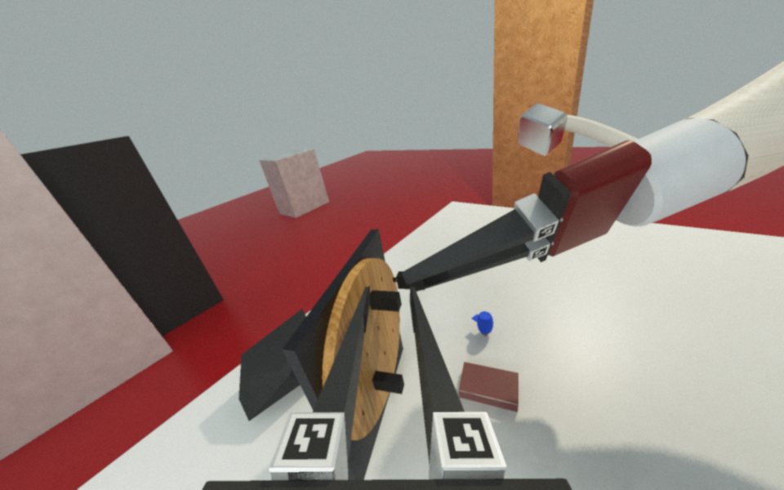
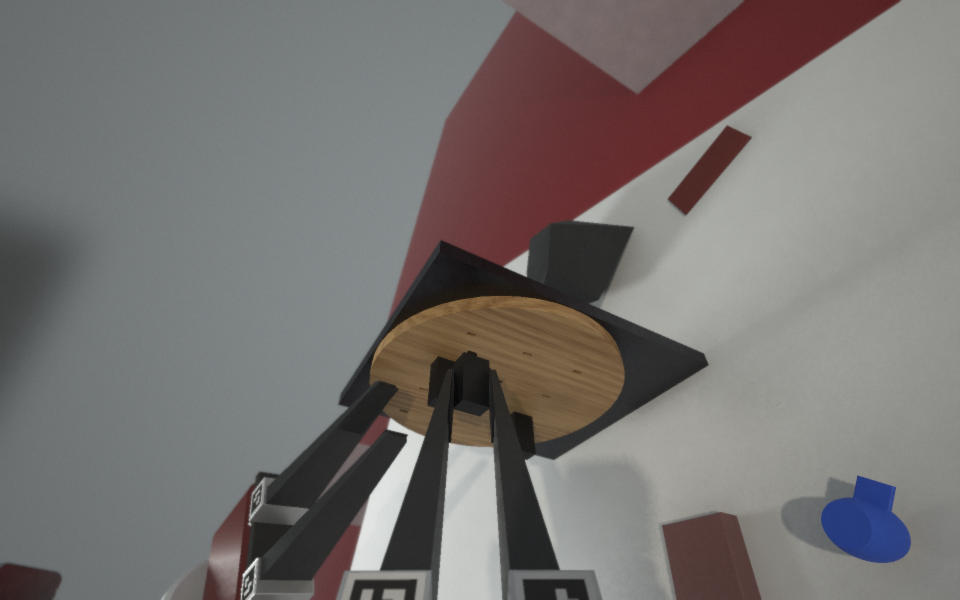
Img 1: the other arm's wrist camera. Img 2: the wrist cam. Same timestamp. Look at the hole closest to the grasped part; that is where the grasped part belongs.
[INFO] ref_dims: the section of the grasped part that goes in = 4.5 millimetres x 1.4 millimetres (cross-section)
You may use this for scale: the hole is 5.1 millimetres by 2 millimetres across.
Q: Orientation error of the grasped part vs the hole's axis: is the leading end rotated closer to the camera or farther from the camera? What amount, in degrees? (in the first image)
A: 0.3 degrees farther
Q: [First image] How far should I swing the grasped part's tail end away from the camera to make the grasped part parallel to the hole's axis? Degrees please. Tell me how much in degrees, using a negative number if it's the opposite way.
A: 0.3
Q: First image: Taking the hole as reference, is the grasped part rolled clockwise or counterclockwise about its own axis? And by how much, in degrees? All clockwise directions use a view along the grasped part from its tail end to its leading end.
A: Unclear from this view: probably between 26.0 degrees clockwise and 9.0 degrees counterclockwise. A closer look or another angle would help.
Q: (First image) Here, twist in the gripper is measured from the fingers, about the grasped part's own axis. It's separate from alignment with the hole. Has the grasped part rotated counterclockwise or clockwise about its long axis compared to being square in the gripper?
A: Clockwise
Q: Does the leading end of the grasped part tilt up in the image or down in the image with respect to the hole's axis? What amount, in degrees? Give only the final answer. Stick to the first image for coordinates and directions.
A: 0.3 degrees up
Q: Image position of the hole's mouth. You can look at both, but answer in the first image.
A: (381, 279)
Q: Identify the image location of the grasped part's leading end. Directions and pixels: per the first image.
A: (393, 279)
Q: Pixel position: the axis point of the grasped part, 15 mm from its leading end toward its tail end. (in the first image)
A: (410, 280)
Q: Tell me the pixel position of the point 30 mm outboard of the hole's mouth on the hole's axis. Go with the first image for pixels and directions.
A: (415, 280)
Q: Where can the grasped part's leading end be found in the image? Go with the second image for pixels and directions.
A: (472, 352)
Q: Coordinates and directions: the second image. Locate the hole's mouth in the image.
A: (471, 334)
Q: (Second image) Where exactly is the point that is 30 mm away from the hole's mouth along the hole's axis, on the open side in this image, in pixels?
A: (471, 391)
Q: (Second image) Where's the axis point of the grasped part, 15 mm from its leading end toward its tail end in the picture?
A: (471, 381)
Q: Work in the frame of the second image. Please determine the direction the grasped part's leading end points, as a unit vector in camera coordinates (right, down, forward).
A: [0.00, -0.73, 0.68]
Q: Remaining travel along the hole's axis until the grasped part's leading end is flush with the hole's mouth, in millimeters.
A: 10 mm
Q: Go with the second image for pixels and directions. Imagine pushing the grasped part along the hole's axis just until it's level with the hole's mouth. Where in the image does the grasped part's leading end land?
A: (472, 334)
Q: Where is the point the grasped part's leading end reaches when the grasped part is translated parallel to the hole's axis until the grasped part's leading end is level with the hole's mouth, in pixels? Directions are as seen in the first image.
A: (381, 279)
